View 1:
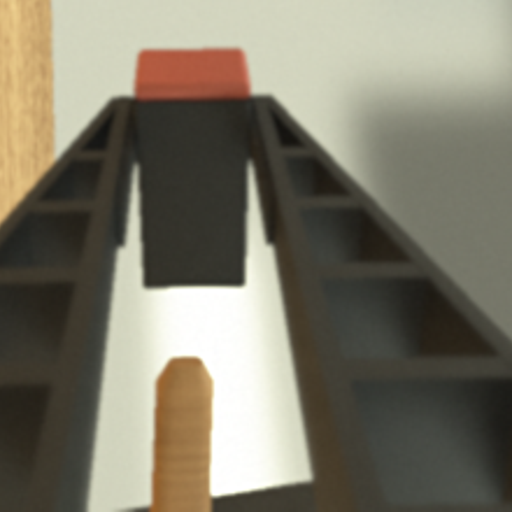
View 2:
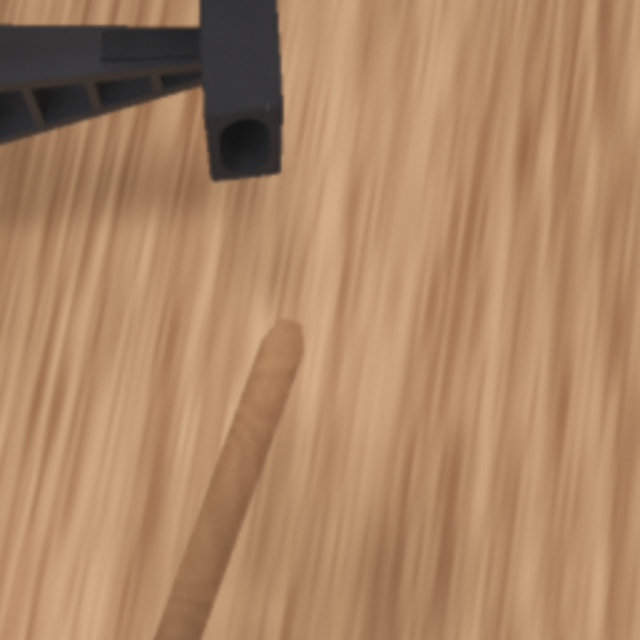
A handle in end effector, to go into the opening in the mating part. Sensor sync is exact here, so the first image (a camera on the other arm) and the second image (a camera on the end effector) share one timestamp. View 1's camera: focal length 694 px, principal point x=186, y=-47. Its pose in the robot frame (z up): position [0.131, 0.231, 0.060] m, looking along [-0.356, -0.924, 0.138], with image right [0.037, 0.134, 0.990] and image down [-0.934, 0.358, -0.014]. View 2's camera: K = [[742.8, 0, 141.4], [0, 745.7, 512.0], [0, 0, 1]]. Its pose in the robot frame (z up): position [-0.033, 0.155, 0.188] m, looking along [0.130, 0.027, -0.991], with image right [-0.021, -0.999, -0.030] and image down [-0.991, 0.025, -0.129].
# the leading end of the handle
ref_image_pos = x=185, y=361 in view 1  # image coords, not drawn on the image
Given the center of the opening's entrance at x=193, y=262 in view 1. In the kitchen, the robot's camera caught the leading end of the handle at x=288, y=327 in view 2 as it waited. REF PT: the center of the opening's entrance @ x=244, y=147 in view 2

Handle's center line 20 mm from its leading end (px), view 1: x=182, y=464
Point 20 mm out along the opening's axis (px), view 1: x=194, y=346
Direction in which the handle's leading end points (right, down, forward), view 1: [0.04, -1.00, 0.01]
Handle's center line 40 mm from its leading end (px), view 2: x=200, y=573
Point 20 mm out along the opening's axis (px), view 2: x=250, y=263
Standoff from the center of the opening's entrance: 30.3 mm
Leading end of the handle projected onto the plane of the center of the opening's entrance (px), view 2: x=278, y=150
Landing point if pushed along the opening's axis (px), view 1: x=183, y=238

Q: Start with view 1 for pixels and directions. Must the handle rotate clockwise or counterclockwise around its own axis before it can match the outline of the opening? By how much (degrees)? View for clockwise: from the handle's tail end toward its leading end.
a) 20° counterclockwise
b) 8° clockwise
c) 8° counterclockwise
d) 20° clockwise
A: c

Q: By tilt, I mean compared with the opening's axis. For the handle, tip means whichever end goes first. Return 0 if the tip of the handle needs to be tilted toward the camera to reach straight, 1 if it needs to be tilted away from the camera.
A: 0

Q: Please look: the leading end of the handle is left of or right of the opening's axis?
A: Left

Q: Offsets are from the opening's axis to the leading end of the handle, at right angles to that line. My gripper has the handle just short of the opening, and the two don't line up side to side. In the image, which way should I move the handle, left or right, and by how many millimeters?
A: Right, 1.7 mm

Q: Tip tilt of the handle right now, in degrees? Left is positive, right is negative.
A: -3°

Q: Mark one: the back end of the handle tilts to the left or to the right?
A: left

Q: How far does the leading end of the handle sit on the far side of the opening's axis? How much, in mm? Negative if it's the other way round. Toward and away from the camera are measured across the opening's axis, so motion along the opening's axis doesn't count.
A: 5.4

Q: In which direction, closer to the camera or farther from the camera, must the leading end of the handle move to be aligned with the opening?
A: Closer

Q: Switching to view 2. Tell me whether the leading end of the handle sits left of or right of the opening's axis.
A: Right

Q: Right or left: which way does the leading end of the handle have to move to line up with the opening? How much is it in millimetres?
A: Left, 5.3 mm
